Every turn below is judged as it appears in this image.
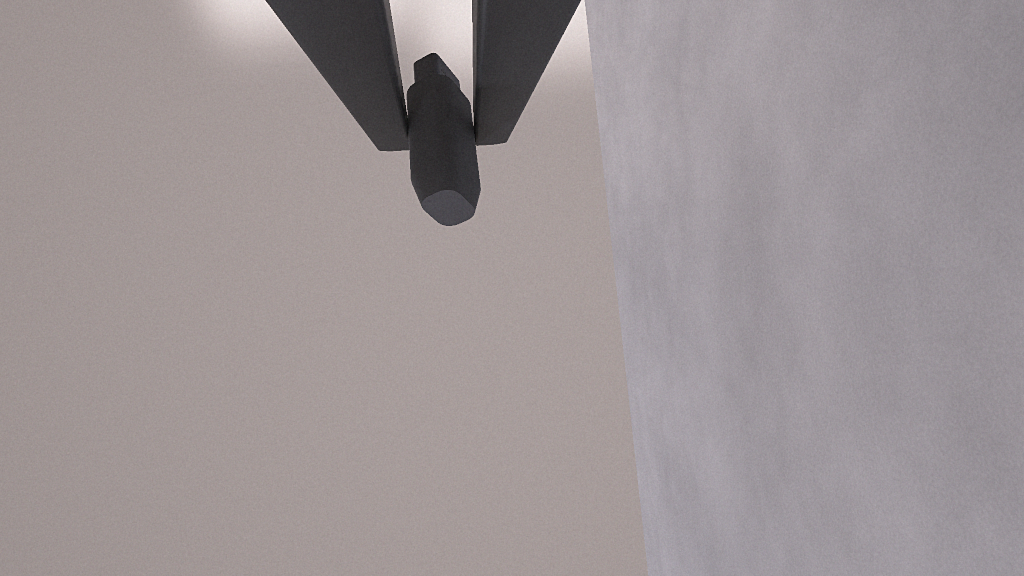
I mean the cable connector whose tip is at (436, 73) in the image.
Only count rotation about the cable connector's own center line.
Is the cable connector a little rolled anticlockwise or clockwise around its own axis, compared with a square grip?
Anticlockwise
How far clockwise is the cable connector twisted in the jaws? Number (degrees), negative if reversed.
-30
